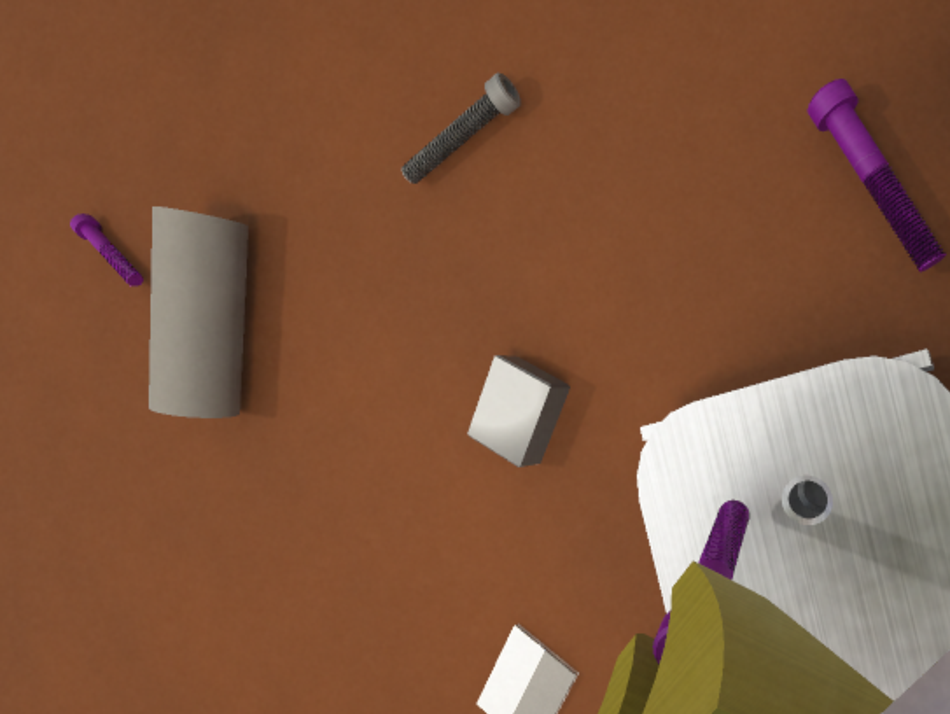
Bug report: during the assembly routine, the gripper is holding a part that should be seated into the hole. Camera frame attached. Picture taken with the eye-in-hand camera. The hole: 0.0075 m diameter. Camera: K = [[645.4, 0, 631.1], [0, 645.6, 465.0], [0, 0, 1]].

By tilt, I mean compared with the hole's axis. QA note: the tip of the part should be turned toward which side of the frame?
Right

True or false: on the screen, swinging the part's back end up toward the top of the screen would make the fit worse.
False

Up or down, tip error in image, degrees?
Up 15.5°

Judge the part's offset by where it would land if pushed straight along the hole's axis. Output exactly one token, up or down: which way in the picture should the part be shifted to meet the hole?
up

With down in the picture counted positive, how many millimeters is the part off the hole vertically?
2.1 mm

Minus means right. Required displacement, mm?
-11.8 mm

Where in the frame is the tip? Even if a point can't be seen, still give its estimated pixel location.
x=734, y=513

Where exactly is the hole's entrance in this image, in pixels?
x=806, y=500

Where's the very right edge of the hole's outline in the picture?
x=826, y=501

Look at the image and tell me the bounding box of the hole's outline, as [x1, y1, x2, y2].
[787, 481, 826, 519]

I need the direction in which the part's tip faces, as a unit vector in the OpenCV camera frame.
[0.29, -0.37, 0.88]

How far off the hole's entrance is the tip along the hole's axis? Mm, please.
Can't tell exactly from nearly end-on: roughly 0 to 14 mm. A look from the side would help.

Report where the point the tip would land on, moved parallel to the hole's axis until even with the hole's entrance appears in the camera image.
x=746, y=506
